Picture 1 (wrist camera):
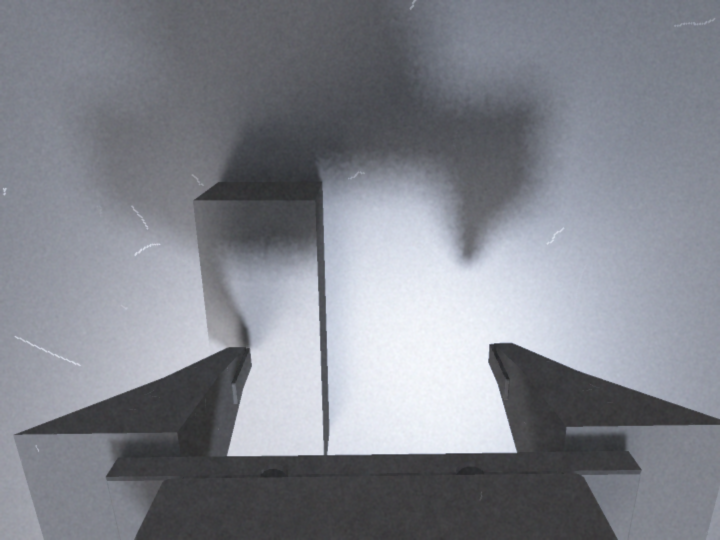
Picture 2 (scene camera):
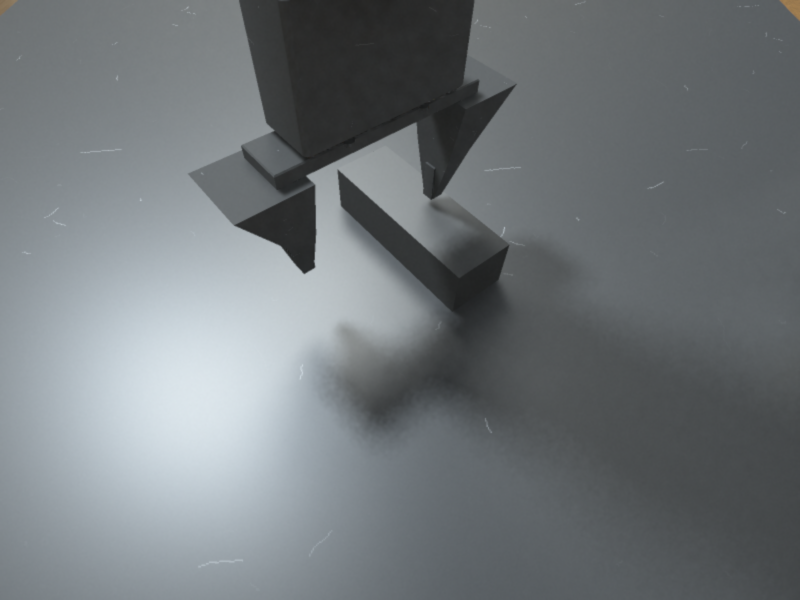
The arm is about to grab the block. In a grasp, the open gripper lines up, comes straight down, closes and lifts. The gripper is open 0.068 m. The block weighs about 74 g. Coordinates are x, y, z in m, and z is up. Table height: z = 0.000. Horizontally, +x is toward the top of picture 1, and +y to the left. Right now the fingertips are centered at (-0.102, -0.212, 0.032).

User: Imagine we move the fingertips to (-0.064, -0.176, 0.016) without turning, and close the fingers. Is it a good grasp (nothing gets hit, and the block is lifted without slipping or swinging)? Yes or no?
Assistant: Yes

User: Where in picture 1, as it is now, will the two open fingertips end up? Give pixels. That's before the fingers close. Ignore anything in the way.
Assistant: (128, 212) and (361, 208)

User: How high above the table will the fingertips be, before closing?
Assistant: 0.016 m
